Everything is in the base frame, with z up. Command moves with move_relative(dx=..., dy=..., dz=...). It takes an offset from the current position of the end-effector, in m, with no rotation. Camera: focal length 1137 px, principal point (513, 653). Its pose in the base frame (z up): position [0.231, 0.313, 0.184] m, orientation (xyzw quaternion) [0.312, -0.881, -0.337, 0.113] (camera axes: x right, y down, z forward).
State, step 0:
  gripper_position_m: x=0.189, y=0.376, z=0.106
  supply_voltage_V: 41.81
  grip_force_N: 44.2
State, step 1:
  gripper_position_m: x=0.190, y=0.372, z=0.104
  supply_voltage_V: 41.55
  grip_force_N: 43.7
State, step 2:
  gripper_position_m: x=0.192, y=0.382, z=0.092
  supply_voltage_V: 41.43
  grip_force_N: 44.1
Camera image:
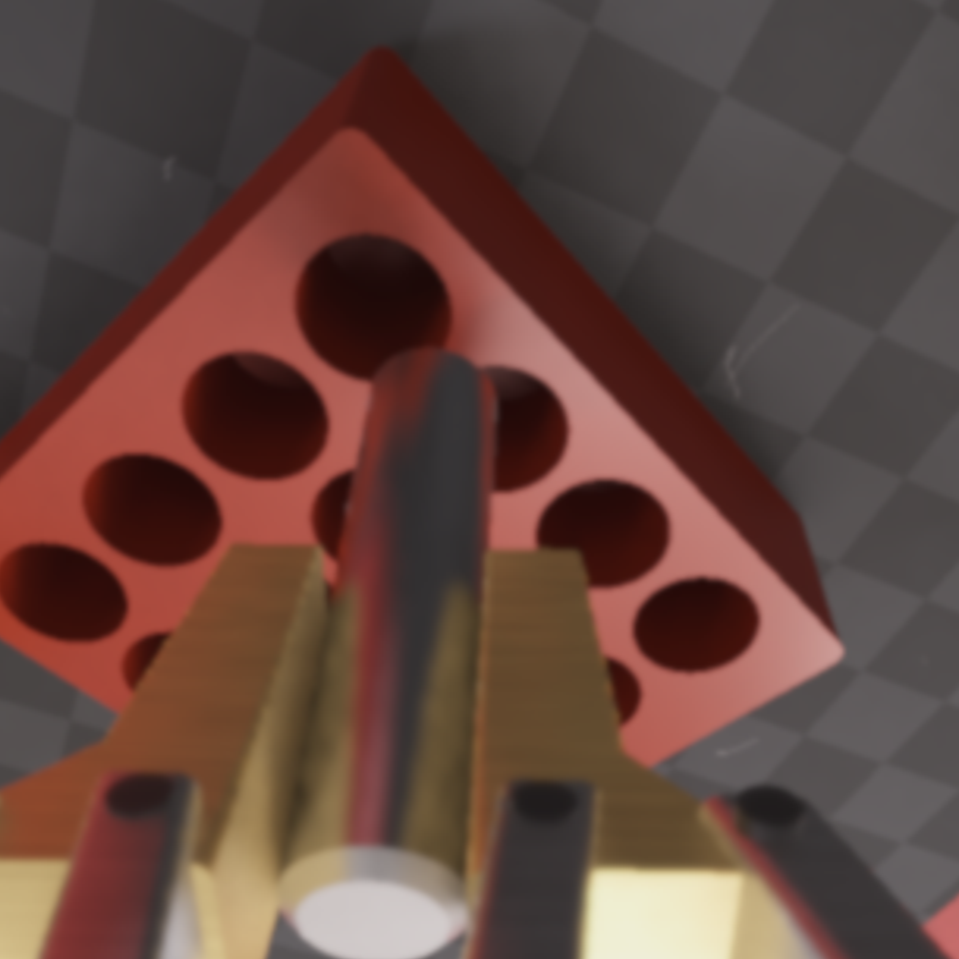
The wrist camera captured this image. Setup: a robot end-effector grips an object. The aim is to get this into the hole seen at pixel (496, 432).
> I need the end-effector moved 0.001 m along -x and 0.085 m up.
move_relative(dx=-0.001, dy=0.000, dz=0.085)

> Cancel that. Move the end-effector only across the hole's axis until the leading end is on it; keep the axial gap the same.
move_relative(dx=-0.014, dy=0.004, dz=0.000)
